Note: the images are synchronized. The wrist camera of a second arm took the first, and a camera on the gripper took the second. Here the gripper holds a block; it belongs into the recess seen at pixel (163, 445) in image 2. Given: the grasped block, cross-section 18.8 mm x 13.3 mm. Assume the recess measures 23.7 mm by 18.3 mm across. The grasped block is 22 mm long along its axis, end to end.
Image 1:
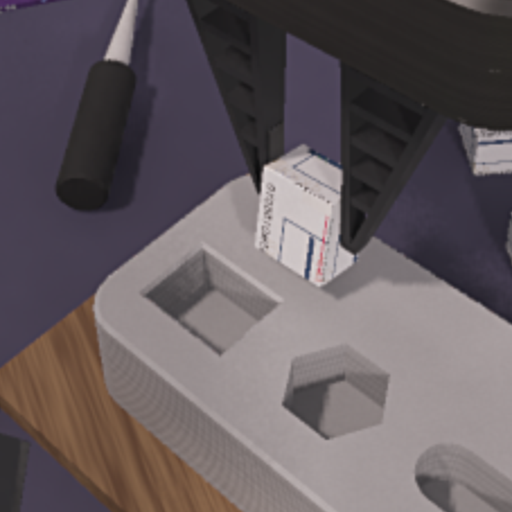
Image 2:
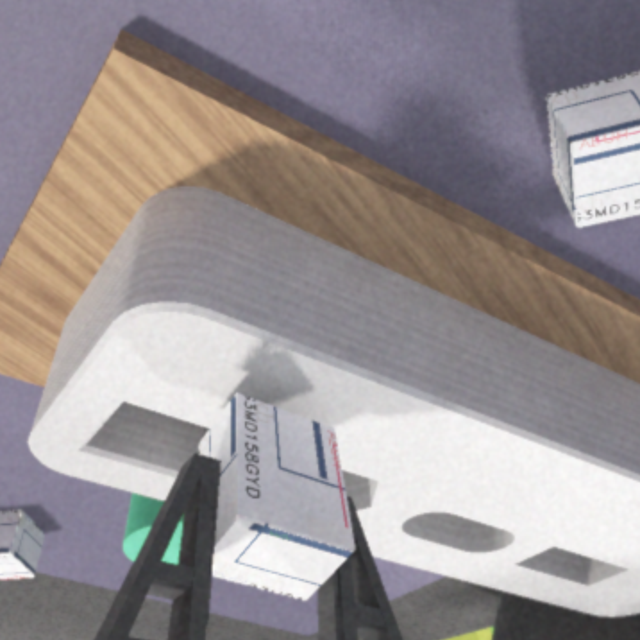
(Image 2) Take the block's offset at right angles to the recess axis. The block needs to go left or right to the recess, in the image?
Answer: Left
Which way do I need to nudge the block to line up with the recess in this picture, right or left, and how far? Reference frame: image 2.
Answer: Left, 17.8 mm
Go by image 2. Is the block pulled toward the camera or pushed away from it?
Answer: pulled
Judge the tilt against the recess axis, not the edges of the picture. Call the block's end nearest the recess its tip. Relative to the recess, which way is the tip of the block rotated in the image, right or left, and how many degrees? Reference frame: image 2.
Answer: Left, 3 degrees
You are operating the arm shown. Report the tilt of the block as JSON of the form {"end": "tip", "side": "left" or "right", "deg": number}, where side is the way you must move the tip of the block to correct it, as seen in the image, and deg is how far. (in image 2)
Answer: {"end": "tip", "side": "right", "deg": 3}
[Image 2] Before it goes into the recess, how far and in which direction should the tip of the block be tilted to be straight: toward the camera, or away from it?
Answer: 12° toward the camera
